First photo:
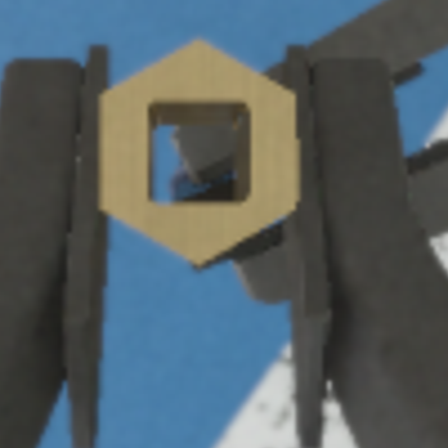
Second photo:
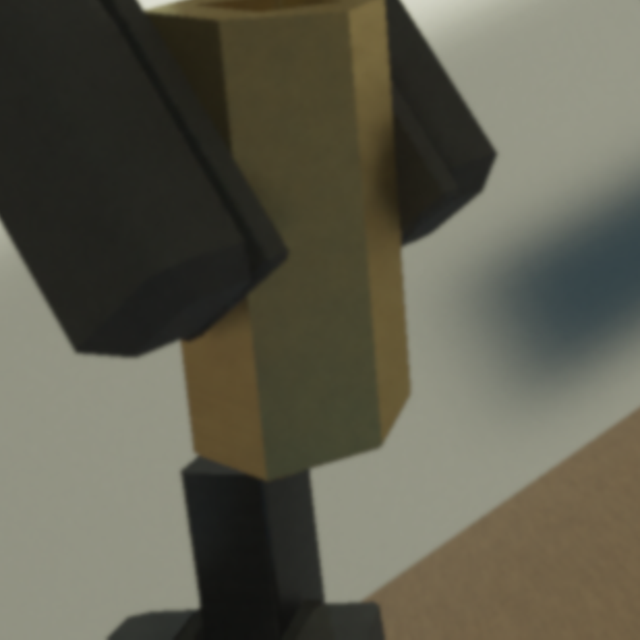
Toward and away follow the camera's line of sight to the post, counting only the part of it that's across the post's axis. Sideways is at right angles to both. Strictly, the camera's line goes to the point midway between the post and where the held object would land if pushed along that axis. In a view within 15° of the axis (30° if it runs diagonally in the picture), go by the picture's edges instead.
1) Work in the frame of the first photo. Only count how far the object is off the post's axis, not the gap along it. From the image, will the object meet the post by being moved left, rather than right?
No
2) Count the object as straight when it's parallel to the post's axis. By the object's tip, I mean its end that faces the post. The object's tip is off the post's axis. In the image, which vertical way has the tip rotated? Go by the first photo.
Down
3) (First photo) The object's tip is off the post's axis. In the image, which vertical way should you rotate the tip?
Up
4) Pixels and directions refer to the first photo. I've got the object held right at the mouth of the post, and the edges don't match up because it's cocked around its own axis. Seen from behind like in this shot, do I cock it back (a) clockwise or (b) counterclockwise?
b
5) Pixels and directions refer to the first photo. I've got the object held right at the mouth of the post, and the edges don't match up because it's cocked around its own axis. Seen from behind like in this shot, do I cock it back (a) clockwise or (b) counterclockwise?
b
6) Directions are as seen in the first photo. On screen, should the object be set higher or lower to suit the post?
lower
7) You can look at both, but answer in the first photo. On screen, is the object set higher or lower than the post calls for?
higher
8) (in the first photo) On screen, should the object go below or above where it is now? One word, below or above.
below
